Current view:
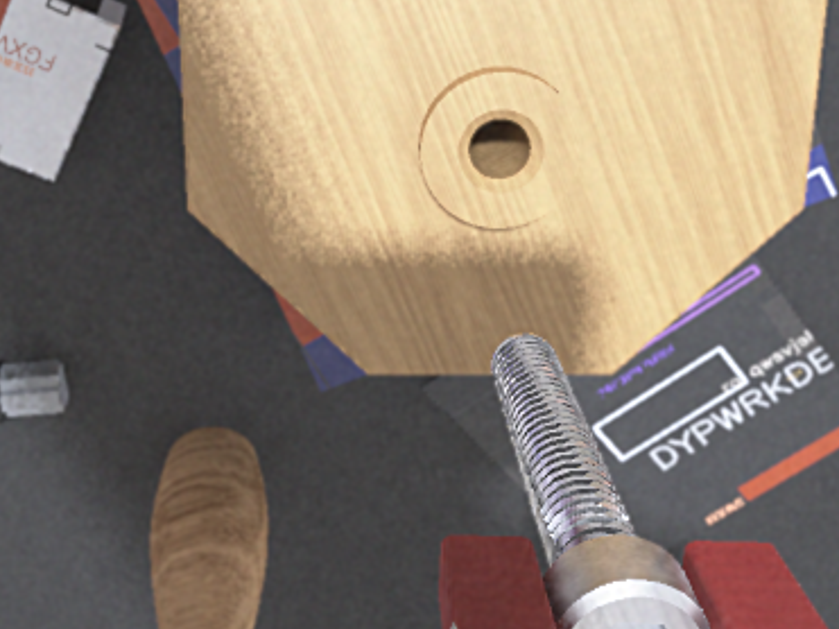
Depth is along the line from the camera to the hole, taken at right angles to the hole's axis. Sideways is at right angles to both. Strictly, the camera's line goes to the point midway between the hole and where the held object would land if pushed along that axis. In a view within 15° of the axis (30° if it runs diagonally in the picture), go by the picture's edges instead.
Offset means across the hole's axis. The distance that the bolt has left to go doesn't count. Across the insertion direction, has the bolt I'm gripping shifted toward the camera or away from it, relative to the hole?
It has shifted away from the camera.
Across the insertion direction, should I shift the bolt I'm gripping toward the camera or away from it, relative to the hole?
I should shift it toward the camera.
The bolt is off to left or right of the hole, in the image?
Left
